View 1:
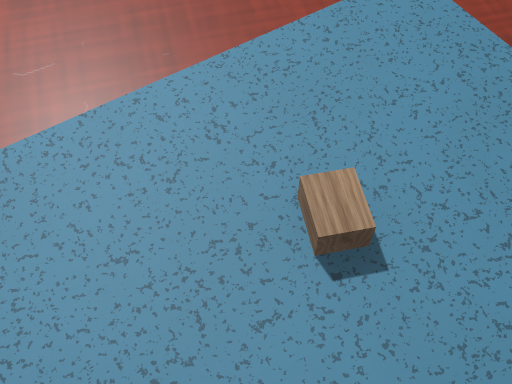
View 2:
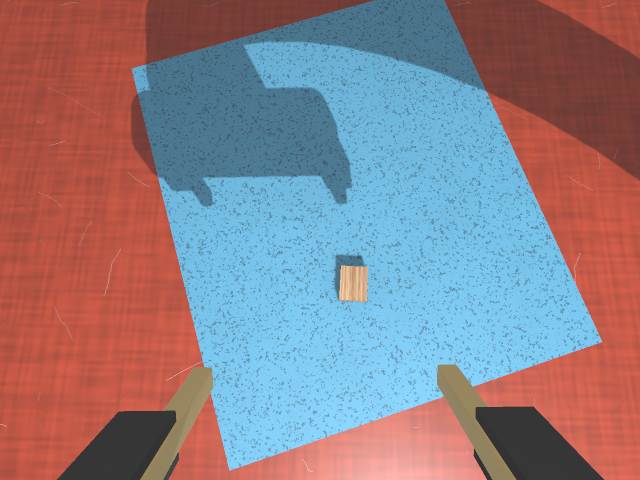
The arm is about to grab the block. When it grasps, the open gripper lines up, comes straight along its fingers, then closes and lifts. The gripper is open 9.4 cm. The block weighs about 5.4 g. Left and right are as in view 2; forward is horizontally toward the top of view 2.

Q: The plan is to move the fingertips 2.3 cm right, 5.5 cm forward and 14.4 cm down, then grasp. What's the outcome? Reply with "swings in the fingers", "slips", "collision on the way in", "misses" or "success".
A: success
